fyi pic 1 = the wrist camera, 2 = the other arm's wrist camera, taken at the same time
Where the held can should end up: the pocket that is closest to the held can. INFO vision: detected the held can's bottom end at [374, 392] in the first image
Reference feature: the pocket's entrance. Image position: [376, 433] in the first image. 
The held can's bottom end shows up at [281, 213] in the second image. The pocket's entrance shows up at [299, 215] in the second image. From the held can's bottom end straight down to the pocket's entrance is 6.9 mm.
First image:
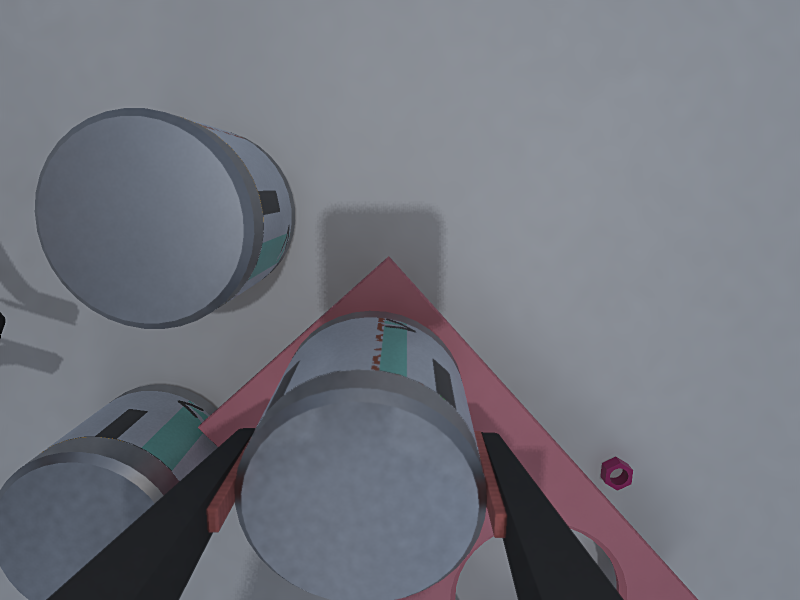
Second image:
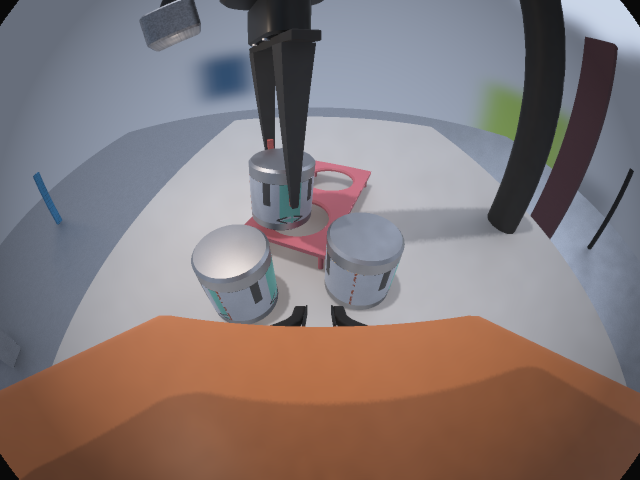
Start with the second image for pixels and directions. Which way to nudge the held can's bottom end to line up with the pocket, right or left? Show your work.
Leading end at [281, 213], pocket at [299, 215]
Gap along the axis ≈ 6.9 mm
Pushed straight in, it lands at [282, 219]
Its miss has a component of 17.1 px left
Scale that way ≈ 1.06 px/mm
Offset = 17.1 / 1.06 = 16.1 mm
So: Right
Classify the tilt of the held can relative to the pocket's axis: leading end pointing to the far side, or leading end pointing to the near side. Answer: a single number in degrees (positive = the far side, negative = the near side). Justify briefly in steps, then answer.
If it were straight, the held can would be seen about 55° from end-on
It's seen about 56° from end-on
Its rear end leans 56 - 55 = 1° to the far side, so its leading end points to the near side
So: -1
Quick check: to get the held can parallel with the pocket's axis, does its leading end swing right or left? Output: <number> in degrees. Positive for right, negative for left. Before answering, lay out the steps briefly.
Leading end at [281, 213]
50 mm back along its center line: [281, 162]
If it were straight, that would be at [277, 163]
The difference has a component of 4.9 px right
At about 1.25 px/mm, that's 4.9 / 1.25 = 3.9 mm
Its rear end leans asin(3.9 / 50) = 4° that way, so its leading end points left
So: 4
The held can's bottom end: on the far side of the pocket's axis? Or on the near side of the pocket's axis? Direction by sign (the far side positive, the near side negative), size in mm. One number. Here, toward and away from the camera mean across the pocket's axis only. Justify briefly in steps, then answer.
The second image: leading end at [281, 213], pocket at [299, 215]
The first image: leading end at [374, 392], pocket at [376, 433]
Let g be the gap along the axis, d the offset away from the second image's camera, and s the offset to the right in the second image
s ≈ -16.0 mm
In the second image it looks 2.1 mm out along the axis: 0.81 g + 0.59 d + 0.03 s = 2.1
In the first image it looks -2.0 mm across the axis (right is positive): 0.98 d - 0.19 s = -2.0
Solving: g = 6.9 mm, d = -5.1 mm
So: -5.1
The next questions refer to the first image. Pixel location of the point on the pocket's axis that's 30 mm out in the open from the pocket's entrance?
[370, 483]
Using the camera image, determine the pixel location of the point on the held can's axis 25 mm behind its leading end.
[368, 435]
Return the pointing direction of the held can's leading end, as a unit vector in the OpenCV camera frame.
[0.01, -0.29, 0.96]
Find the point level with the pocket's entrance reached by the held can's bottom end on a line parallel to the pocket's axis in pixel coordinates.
[375, 384]
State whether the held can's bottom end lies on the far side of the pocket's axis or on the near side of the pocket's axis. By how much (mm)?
Near side, 16.7 mm
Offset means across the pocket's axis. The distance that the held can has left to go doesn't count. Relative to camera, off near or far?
Near
